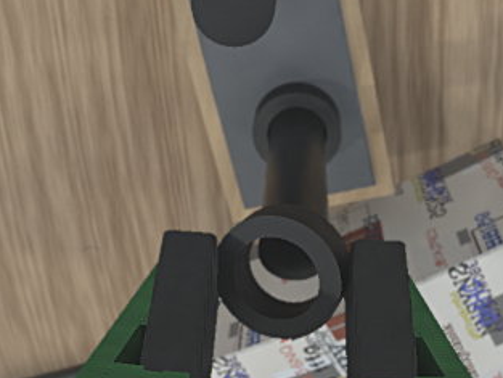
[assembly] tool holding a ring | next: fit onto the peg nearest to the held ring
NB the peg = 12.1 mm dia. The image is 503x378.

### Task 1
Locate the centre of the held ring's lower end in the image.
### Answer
[289, 263]
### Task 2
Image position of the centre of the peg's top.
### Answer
[294, 251]
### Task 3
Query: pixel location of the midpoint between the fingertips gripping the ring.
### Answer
[283, 263]
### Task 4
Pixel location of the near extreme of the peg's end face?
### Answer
[295, 220]
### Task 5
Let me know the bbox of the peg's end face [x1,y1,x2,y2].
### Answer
[257, 220, 331, 280]
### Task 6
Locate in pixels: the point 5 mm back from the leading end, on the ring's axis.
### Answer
[279, 274]
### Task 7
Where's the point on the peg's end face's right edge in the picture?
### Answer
[331, 252]
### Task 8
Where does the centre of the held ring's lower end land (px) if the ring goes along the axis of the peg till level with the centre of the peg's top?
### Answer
[289, 250]
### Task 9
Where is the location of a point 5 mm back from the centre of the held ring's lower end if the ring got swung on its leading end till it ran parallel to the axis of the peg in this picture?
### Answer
[289, 281]
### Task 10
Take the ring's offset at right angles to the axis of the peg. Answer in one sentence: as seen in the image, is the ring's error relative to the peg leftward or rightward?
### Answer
Its error is leftward.
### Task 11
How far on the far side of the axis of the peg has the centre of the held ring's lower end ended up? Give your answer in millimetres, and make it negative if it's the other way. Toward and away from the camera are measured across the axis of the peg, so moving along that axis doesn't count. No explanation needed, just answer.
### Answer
-0.1
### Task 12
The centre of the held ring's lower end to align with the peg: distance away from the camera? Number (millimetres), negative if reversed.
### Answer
0.1
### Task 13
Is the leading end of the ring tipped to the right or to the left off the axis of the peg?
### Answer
right
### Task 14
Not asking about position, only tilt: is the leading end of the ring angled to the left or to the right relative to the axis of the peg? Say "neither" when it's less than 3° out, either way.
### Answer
right
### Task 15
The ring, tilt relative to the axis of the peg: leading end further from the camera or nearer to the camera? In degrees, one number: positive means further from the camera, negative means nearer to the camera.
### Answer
14
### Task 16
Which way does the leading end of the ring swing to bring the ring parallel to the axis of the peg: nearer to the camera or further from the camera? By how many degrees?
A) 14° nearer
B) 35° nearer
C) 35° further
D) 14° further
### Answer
A
